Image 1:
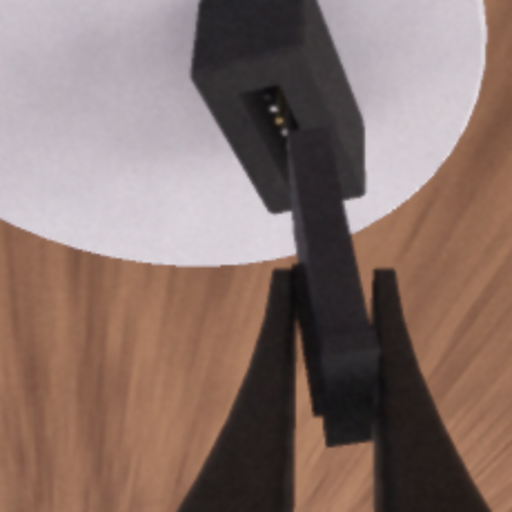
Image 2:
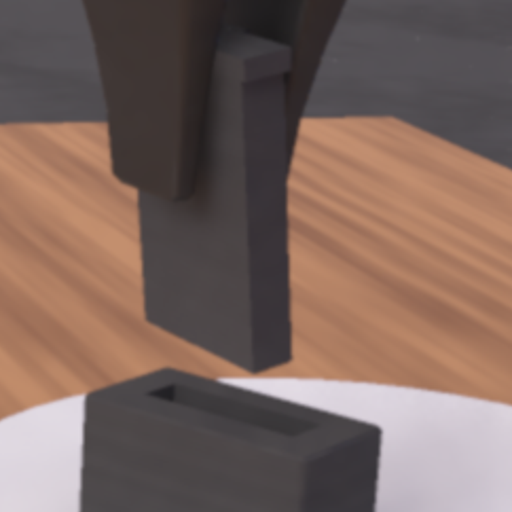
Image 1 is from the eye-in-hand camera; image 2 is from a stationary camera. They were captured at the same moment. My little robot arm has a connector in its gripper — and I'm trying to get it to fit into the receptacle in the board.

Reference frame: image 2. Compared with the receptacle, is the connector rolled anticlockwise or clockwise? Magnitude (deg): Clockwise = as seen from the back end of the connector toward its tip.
clockwise, 17.2 degrees
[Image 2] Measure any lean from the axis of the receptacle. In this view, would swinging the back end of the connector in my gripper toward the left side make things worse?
Yes
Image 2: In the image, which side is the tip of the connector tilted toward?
Right
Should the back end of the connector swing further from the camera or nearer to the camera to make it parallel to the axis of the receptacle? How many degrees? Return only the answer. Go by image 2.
further, 6.8 degrees
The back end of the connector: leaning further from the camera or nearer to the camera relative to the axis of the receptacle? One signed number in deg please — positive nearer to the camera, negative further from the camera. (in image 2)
6.8
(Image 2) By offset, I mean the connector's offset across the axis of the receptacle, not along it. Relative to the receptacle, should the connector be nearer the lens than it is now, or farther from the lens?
Farther
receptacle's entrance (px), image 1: [284, 141]
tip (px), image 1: [308, 181]
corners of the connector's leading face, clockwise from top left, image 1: [286, 129], [327, 124], [328, 227], [292, 231]
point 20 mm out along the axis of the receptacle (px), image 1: [279, 277]
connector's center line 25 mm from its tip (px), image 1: [343, 364]
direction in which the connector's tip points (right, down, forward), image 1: [-0.15, -0.83, 0.54]
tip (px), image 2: [217, 342]
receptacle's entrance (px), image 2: [232, 409]
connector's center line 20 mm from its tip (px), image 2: [207, 136]
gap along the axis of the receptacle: 7.2 mm
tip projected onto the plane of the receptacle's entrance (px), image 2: [212, 416]
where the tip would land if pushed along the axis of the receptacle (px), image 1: [309, 135]
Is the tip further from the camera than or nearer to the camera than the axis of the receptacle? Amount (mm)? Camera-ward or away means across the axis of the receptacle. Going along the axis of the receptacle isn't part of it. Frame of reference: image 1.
nearer, 1.1 mm
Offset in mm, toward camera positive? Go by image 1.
1.1 mm
